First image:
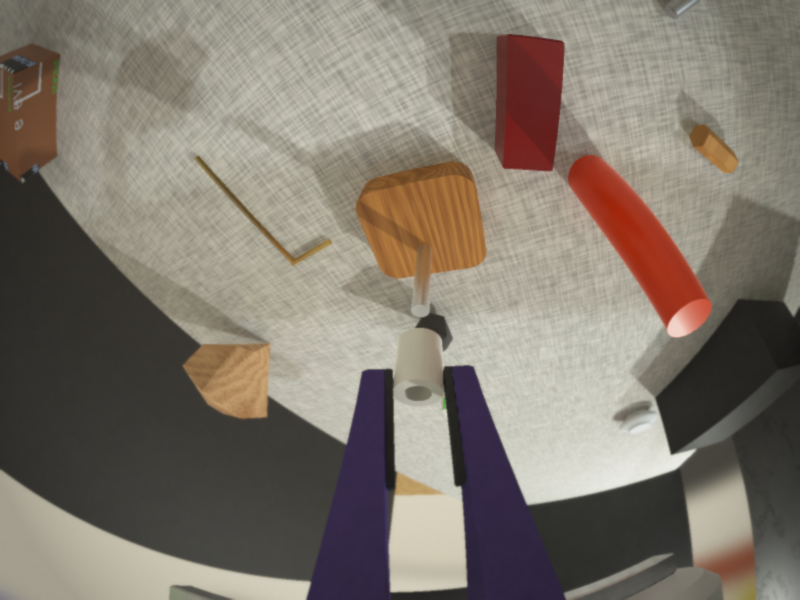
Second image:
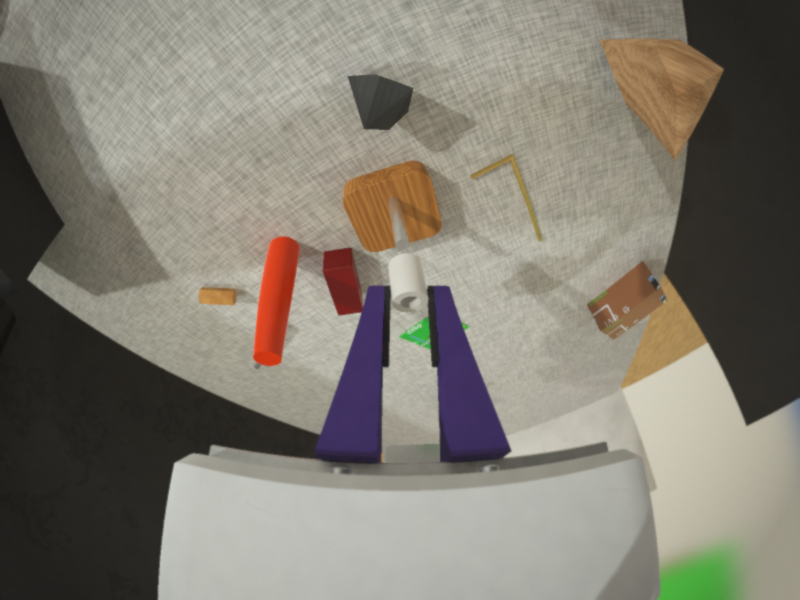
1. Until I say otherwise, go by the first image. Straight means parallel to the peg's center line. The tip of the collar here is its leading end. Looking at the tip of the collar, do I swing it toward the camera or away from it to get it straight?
Toward
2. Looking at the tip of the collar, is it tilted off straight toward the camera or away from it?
Away
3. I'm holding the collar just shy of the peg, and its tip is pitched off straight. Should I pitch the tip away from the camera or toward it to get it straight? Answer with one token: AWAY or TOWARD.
TOWARD
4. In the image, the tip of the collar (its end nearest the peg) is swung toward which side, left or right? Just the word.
left
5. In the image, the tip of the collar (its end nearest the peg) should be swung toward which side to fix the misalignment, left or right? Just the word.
right
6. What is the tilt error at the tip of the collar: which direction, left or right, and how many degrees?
Left, 2°
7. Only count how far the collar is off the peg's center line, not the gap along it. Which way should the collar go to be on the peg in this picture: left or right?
left
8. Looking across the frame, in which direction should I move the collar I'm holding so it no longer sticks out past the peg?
To the left.
